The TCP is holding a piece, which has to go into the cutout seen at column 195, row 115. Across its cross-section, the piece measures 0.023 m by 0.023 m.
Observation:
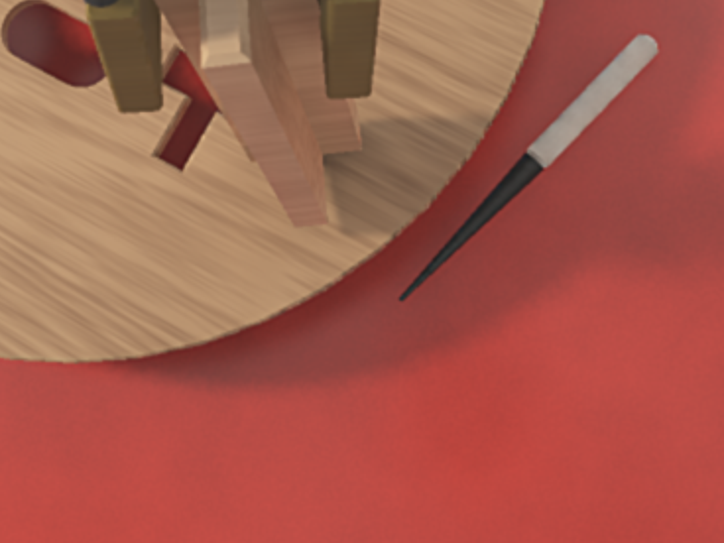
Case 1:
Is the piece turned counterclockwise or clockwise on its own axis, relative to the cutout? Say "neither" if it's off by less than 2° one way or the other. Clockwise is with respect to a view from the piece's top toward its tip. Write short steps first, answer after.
Across its tip, its midline runs from (258, 178) to (357, 167)
Matched to the cutout, that would run from (265, 151) to (351, 195)
So it's rolled about 34° counterclockwise
Final answer: Counterclockwise
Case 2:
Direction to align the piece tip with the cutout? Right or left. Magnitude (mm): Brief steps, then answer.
Tip at (308, 173), cutout at (195, 115)
Gap along the axis ≈ 4.0 mm
Pushed straight in, it lands at (310, 177)
Its miss has a component of 115.6 px right
Scale that way ≈ 4.65 px/mm
Offset = 115.6 / 4.65 = 24.9 mm
Final answer: 24.9 mm left
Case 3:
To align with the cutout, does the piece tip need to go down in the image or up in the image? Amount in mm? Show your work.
Tip at (308, 173), cutout at (195, 115)
Gap along the axis ≈ 4.0 mm
Pushed straight in, it lands at (310, 177)
Its miss has a component of 65.3 px down in the image
Scale that way ≈ 4.6 px/mm
Offset = 65.3 / 4.6 = 14.2 mm
Final answer: 14.2 mm up
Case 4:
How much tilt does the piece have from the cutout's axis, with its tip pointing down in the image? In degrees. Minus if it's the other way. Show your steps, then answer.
Tip at (308, 173)
50 mm back along its center line: (267, 84)
If it were straight, that would be at (270, 114)
The difference has a component of 30.1 px up in the image
At about 5.85 px/mm, that's 30.1 / 5.85 = 5.1 mm
Its top leans asin(5.1 / 50) = 6° that way, so its tip points down in the image
Final answer: 6
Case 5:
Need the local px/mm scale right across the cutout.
4.6
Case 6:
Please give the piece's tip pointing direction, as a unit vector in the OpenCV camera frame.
[0.17, 0.32, 0.93]
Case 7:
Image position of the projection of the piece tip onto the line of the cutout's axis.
(190, 111)
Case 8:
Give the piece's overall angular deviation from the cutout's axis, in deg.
6
